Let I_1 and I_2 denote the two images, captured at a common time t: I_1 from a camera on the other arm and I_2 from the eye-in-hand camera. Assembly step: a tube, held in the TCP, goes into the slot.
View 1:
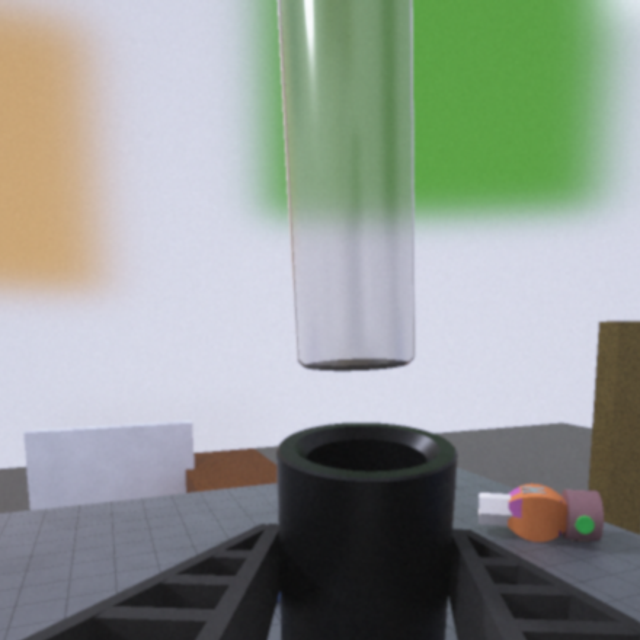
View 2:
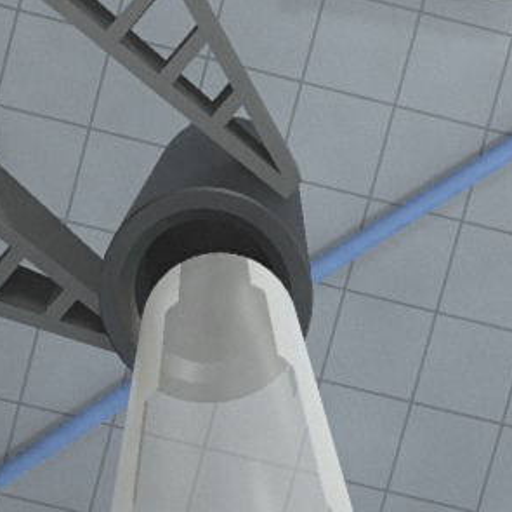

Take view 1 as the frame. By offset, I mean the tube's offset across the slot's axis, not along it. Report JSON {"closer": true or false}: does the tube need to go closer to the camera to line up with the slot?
{"closer": true}

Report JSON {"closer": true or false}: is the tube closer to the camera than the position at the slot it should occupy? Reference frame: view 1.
{"closer": false}

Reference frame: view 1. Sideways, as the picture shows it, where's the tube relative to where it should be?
Too far left

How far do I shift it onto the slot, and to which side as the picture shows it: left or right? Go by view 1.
2 mm to the right

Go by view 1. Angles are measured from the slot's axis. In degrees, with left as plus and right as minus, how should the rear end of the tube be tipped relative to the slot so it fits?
-3°

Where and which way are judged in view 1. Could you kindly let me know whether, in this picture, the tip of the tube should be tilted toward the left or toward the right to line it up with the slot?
The tip should be tilted toward the left.

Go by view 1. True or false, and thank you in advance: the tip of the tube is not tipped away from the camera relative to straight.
True

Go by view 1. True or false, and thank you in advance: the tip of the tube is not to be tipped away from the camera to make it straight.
False
